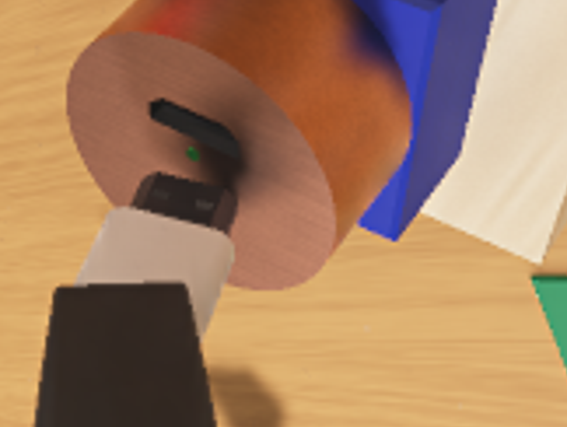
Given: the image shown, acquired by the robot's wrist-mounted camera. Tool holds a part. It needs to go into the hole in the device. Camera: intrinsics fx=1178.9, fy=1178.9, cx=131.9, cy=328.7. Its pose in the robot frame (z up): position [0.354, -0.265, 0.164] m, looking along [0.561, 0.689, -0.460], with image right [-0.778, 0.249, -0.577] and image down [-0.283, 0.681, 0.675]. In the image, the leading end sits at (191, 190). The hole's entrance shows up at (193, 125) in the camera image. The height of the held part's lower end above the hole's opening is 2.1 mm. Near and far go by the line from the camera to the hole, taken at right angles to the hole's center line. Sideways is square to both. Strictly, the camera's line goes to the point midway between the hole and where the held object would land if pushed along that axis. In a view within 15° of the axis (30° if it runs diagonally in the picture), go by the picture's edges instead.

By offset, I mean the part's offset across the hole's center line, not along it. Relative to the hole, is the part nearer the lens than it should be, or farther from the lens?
Farther
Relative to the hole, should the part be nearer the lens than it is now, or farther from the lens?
Nearer
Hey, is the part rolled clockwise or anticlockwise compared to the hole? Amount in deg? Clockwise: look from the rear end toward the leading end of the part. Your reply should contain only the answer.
Clockwise, 3°
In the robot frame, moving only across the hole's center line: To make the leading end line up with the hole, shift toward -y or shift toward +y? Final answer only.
-y
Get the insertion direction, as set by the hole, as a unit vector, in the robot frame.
[0.00, 0.00, -1.00]
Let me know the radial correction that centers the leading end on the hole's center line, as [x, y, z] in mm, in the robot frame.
[-1.7, -10.2, 0.0]
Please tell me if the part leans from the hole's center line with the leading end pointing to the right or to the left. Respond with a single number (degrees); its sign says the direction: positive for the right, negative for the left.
-13
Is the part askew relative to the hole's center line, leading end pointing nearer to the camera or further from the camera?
Further
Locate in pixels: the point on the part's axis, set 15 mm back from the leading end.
(157, 266)
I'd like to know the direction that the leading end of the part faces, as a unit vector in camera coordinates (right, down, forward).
[0.32, -0.75, 0.58]
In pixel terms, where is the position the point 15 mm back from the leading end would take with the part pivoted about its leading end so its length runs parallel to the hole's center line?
(129, 259)
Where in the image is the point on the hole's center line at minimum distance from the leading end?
(184, 134)
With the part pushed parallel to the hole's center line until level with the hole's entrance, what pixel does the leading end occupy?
(199, 181)
